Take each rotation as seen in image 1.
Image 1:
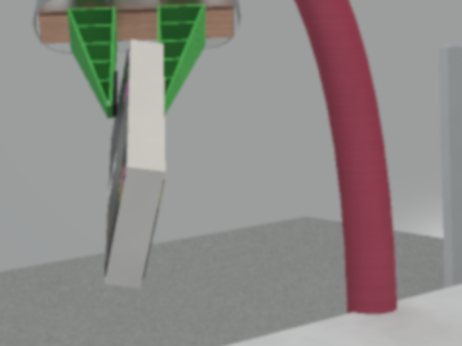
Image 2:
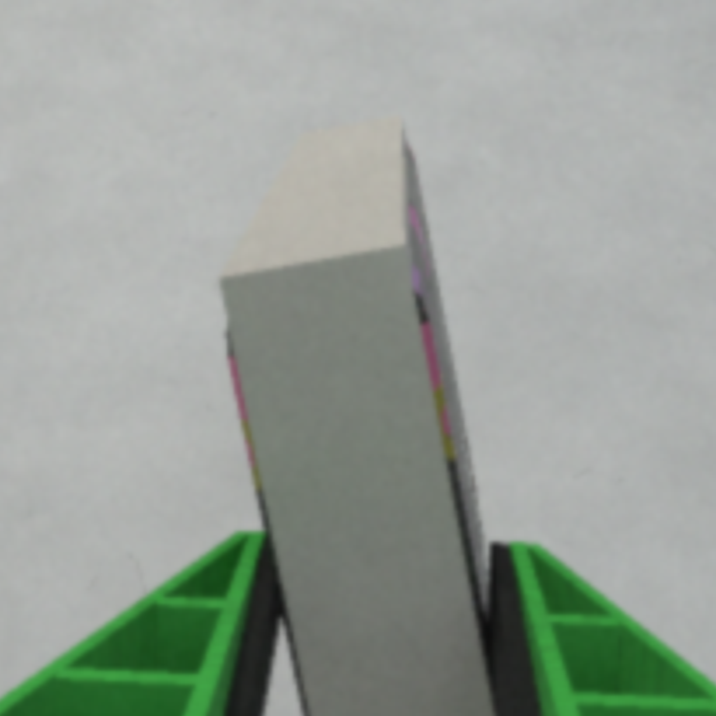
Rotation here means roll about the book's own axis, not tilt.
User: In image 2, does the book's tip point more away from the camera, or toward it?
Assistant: away
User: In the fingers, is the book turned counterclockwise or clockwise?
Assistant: clockwise
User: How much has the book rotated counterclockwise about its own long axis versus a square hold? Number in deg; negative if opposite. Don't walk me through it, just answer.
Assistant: -12
